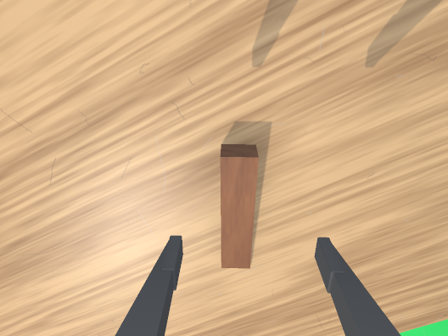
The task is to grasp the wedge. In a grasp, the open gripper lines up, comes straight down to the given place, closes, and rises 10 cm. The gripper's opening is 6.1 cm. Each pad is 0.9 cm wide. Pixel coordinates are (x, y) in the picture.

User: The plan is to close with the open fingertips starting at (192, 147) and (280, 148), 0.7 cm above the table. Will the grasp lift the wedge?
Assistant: Yes.
